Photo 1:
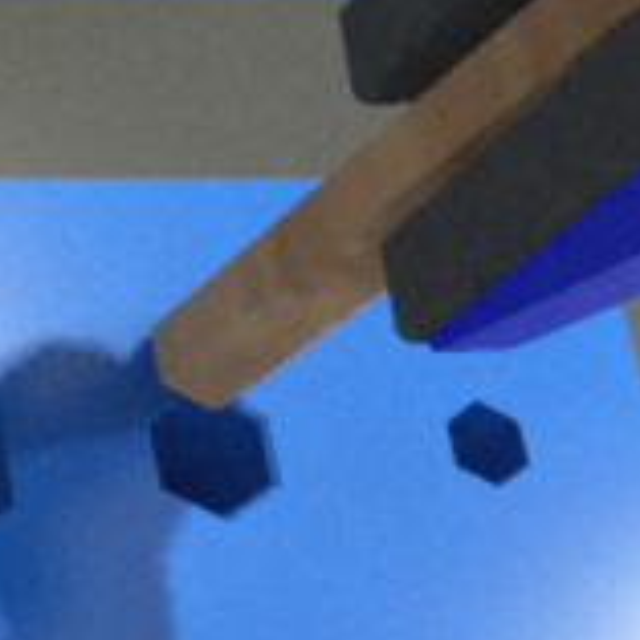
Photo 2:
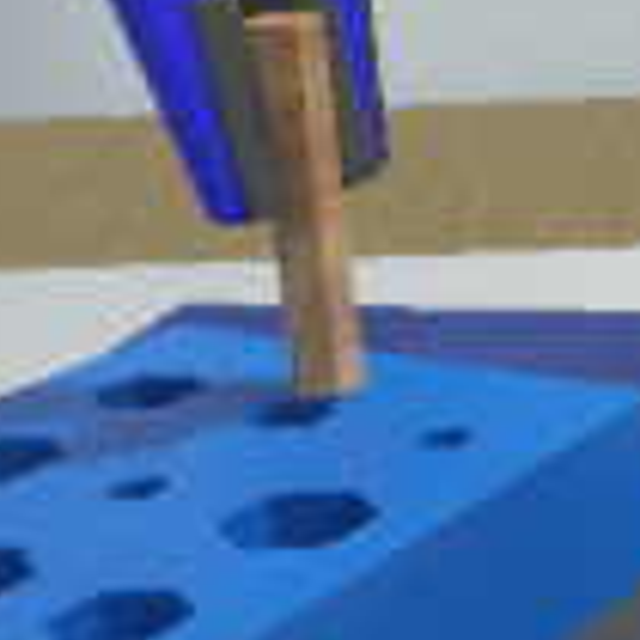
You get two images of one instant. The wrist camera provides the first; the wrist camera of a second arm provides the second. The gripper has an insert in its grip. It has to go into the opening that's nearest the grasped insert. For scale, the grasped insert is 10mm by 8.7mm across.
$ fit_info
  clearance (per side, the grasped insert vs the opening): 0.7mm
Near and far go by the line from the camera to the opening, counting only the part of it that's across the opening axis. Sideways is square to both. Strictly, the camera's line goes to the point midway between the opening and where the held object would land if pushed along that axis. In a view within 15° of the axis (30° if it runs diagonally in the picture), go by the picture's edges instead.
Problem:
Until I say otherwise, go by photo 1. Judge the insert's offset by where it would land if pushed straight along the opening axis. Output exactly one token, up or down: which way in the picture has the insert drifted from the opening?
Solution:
up
